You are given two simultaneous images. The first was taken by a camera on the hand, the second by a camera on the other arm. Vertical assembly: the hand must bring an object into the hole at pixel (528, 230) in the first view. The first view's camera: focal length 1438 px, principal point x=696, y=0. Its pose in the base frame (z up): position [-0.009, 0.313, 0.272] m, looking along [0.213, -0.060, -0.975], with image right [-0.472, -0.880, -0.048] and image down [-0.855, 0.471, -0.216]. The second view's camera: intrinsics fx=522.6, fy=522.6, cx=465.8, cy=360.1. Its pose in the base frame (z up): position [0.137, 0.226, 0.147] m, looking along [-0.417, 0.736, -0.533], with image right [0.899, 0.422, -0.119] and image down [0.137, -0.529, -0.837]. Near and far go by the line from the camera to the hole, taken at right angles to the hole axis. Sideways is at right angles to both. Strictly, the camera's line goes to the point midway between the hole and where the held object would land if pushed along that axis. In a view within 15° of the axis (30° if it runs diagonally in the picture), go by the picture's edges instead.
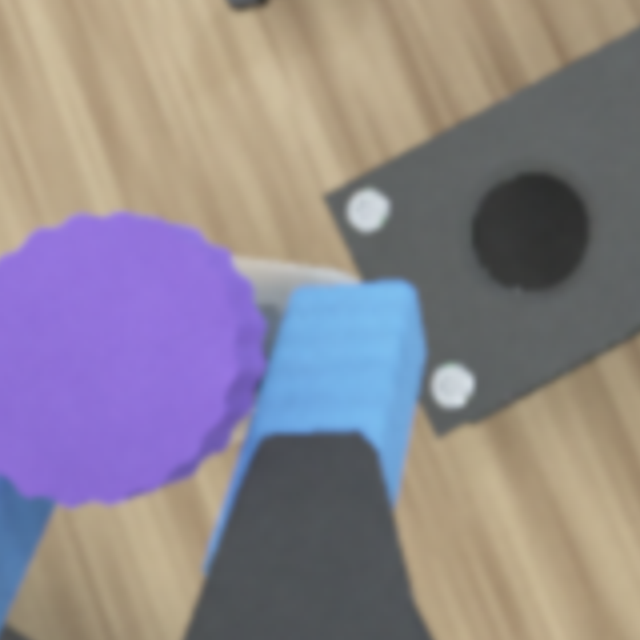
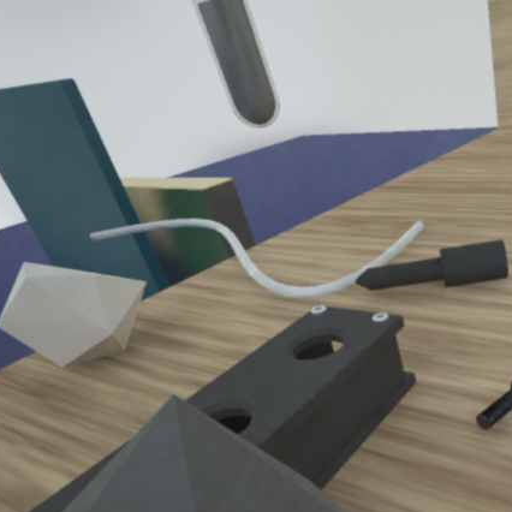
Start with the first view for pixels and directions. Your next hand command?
Swing the object's tail end 3° left, pivoting on its tip. Move the object 8.3 mm right and 14.6 mm up in the image. Then guide it straight in.
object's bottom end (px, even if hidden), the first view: x=332, y=342
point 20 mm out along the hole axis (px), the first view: x=504, y=221
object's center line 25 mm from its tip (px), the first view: x=255, y=346
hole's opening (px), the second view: x=316, y=343
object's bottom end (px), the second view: x=263, y=126
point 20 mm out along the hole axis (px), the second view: x=299, y=289
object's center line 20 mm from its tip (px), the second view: x=236, y=49
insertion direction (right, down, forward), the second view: [0.12, 0.84, 0.53]
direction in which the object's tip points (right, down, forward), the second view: [0.16, 0.82, 0.55]
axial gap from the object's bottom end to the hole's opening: 65.6 mm
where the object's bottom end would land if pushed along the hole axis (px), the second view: x=322, y=320
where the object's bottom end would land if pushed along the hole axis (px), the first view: x=468, y=334
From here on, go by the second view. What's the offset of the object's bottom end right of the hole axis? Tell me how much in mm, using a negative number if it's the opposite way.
4.0
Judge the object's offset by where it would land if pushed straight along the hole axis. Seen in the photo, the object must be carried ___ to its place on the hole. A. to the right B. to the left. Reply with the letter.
B
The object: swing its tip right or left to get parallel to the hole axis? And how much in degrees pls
left, 3°
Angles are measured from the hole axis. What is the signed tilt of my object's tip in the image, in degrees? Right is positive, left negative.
3°
